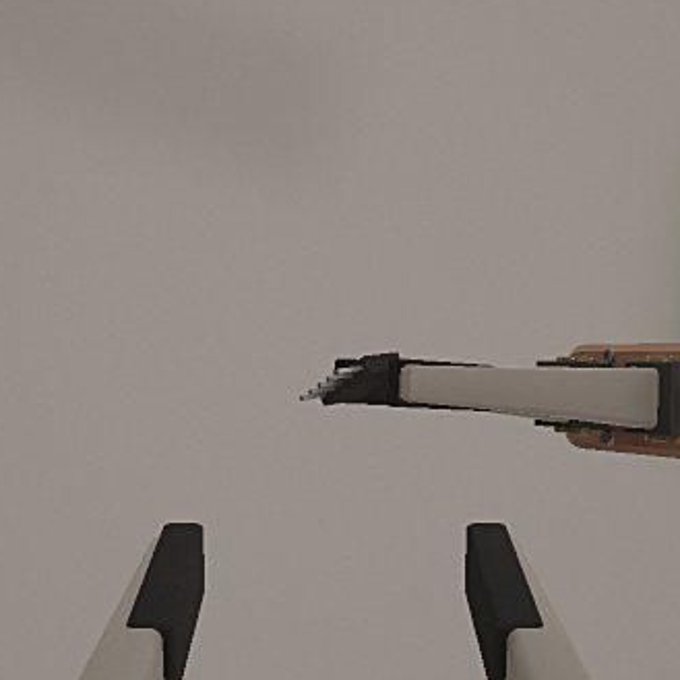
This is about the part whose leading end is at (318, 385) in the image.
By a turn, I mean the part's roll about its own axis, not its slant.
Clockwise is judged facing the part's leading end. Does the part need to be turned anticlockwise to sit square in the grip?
No
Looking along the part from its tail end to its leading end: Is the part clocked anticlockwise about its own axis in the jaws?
No
